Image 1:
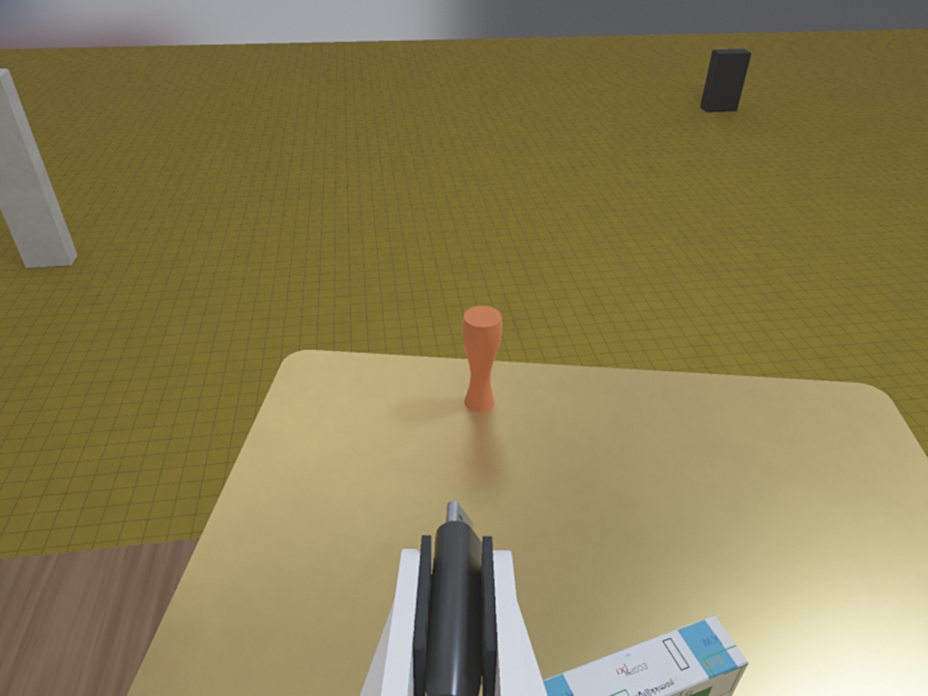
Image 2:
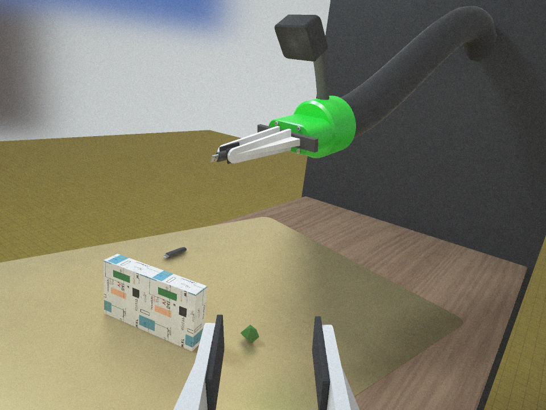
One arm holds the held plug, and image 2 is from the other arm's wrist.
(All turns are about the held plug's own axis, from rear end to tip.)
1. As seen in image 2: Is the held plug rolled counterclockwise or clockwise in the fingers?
Clockwise
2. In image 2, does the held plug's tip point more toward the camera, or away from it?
Toward
